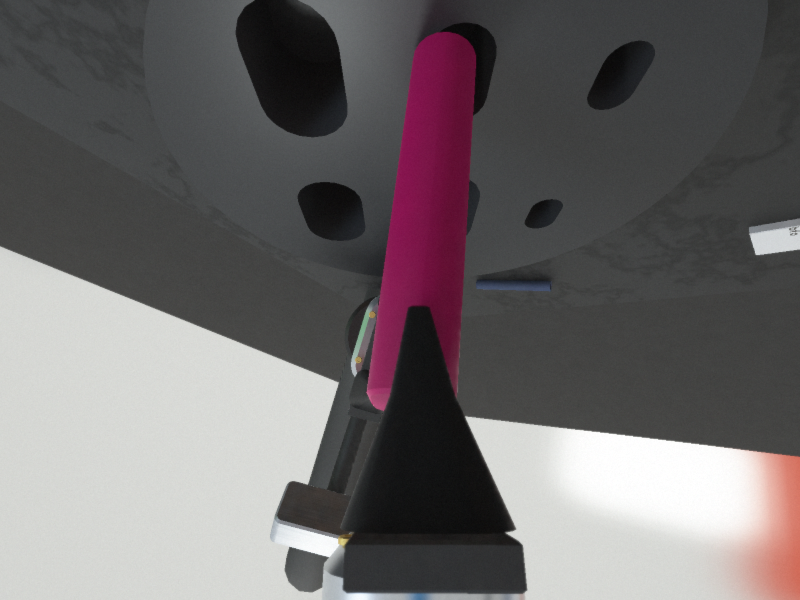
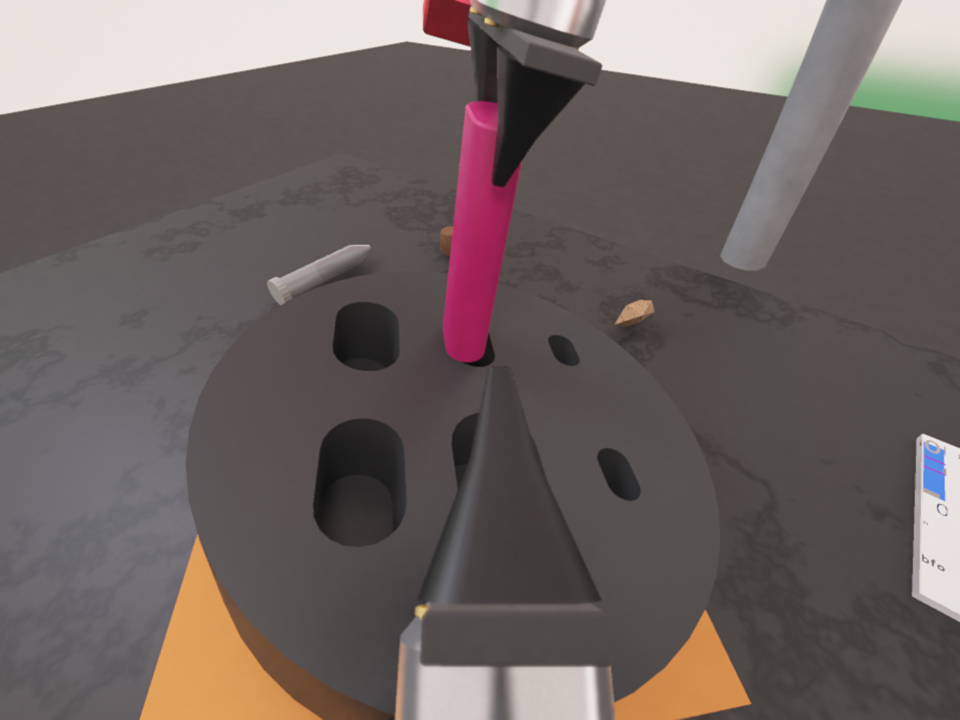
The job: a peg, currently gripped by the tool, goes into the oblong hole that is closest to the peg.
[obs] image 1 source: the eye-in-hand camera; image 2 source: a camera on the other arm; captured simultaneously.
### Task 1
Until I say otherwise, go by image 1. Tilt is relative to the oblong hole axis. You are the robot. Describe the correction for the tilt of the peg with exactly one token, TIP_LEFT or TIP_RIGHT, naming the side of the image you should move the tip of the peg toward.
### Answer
TIP_LEFT
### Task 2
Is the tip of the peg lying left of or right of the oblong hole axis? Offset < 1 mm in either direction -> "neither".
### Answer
Left
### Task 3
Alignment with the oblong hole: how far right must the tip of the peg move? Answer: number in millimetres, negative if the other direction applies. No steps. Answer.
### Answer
+6.2
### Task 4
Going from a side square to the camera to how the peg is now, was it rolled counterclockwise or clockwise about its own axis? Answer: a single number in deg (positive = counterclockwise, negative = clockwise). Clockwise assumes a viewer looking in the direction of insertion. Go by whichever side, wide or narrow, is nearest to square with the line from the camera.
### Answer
0
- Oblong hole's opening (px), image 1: (457, 78)
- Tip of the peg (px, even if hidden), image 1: (442, 81)
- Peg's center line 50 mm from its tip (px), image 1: (432, 184)
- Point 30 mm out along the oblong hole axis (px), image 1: (462, 137)
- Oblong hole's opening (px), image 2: (472, 342)
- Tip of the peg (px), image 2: (463, 340)
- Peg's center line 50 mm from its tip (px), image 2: (473, 270)
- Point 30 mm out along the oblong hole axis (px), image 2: (483, 303)
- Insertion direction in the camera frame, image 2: [-0.24, 0.72, 0.65]
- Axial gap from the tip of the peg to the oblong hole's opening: 1.3 mm
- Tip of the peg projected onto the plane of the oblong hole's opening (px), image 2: (462, 341)
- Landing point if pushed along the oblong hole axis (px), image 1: (442, 79)
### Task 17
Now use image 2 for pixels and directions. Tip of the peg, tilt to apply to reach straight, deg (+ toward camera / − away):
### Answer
2°
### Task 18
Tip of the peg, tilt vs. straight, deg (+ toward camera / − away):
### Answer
-2°
